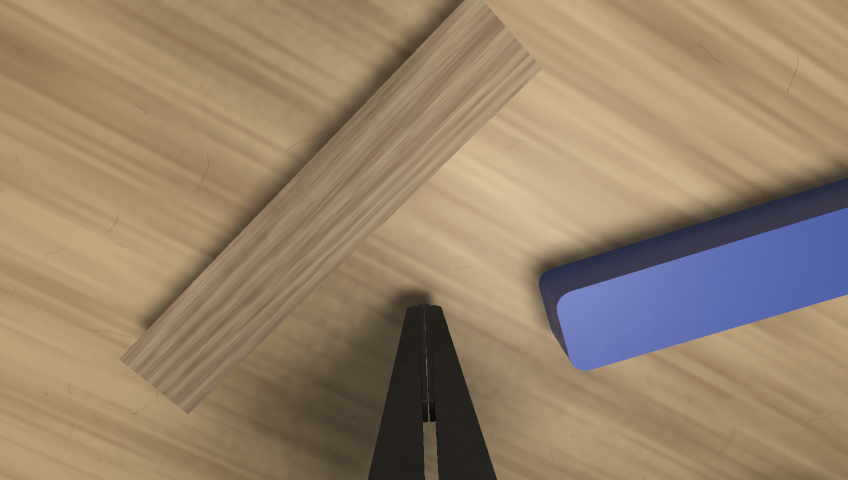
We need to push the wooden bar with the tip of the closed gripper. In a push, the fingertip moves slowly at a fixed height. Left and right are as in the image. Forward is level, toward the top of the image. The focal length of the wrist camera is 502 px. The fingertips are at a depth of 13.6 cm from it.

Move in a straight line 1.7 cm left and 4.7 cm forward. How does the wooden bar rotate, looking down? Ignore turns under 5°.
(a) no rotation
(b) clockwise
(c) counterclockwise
c

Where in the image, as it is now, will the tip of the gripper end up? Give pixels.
(356, 139)

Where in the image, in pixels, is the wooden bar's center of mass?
(322, 217)

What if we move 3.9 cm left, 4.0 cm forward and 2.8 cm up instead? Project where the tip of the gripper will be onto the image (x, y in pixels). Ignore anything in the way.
(230, 182)
